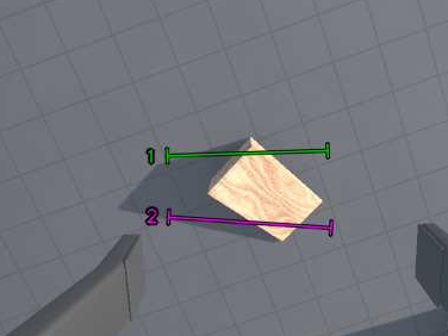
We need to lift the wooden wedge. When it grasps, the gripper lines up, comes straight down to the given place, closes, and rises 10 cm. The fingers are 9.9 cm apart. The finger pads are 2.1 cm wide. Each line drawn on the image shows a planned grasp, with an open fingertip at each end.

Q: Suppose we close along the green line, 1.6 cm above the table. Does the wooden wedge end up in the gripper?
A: No
